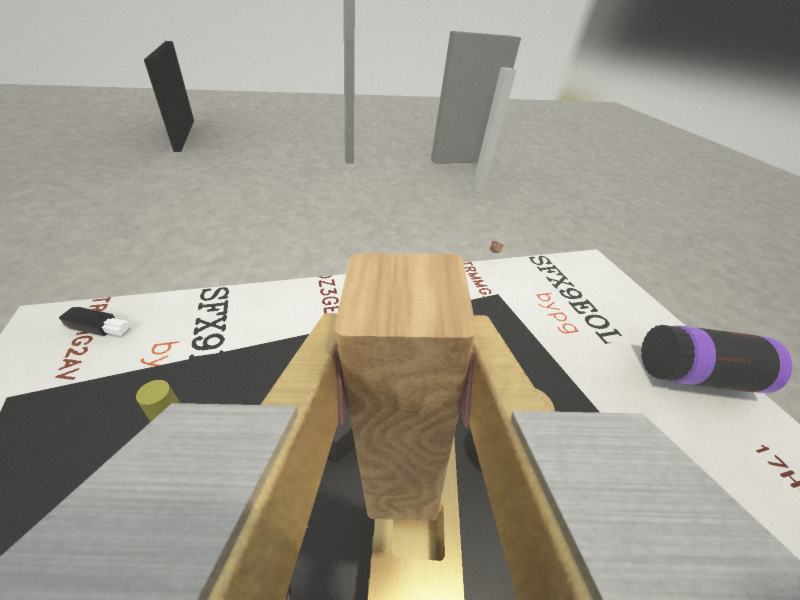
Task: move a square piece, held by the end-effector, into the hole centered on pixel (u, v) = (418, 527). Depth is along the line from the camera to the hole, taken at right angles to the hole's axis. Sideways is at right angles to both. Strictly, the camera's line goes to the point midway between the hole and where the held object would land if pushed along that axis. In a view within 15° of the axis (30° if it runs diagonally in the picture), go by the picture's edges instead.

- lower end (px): [402, 482]
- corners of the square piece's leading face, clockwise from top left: [372, 449], [434, 450], [437, 520], [366, 518]
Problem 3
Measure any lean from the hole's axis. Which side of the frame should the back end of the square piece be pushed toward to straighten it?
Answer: Right
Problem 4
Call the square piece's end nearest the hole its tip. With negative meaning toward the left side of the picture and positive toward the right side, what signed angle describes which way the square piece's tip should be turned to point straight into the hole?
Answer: -5°
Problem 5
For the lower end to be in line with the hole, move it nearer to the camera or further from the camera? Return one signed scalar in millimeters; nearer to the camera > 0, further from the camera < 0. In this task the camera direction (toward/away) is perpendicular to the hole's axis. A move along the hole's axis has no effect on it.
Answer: -9.7
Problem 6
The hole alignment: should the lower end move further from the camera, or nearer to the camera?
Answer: further
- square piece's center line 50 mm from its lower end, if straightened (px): [419, 416]
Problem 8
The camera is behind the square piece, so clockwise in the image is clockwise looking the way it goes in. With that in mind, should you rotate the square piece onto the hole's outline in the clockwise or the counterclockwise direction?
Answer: Rotate it in the clockwise direction.
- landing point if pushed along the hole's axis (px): [389, 536]
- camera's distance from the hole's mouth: 22.8 cm
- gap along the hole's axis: 70.9 mm
